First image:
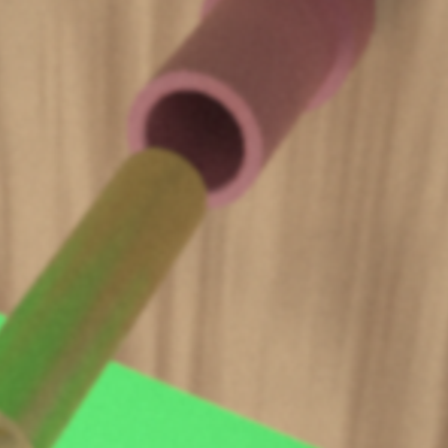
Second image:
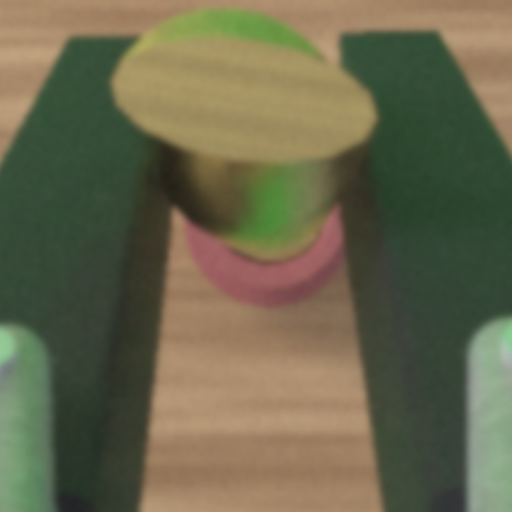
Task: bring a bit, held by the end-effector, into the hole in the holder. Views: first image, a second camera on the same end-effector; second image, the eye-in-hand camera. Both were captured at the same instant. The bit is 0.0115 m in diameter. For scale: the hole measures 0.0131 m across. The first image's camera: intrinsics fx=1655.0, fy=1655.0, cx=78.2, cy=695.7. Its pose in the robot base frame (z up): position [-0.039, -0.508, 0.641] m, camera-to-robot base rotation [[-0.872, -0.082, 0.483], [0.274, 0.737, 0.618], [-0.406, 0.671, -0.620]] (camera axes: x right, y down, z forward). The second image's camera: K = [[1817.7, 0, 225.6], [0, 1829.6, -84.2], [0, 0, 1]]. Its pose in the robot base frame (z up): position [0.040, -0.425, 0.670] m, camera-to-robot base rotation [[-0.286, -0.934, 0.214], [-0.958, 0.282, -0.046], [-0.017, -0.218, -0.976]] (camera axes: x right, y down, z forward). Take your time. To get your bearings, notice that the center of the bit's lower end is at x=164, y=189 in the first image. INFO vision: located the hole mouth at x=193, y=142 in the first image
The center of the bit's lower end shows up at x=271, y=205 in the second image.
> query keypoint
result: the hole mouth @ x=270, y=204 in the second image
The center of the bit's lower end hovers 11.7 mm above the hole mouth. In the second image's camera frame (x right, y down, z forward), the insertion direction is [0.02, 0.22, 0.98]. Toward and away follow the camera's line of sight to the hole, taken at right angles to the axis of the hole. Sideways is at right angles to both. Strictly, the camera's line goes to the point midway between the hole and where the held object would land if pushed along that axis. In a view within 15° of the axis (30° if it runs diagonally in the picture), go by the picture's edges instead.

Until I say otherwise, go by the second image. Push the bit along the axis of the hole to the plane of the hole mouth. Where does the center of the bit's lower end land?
x=271, y=212
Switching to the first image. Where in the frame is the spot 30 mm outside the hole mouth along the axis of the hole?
x=94, y=268
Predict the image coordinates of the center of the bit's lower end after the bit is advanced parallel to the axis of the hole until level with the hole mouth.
x=200, y=143
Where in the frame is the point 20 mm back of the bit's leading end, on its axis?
x=100, y=281
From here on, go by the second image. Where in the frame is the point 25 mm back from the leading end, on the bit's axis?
x=269, y=194
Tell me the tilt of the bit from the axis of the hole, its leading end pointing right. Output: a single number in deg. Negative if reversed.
1
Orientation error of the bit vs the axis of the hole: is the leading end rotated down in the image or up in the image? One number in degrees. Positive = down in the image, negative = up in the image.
-1
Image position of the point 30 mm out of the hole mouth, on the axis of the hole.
x=272, y=183
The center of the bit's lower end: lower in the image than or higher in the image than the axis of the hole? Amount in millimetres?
0.9 mm lower
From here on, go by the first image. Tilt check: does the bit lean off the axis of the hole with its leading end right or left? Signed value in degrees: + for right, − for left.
-2
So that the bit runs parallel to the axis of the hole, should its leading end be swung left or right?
Right
